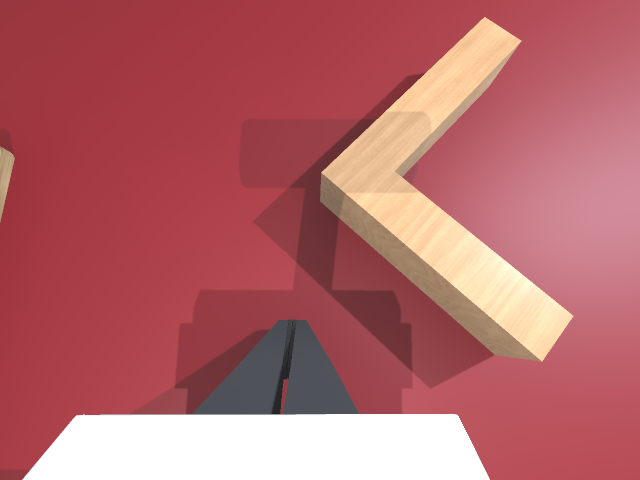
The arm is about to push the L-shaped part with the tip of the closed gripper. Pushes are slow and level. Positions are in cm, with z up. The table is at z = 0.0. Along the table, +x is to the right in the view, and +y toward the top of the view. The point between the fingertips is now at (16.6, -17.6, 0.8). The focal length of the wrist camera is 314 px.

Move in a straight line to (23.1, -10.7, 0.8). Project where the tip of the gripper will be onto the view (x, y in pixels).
(421, 188)

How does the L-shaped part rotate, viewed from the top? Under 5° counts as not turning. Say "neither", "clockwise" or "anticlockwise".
neither

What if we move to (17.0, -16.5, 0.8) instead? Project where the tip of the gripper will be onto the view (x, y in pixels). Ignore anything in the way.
(303, 301)

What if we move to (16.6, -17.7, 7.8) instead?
(273, 324)
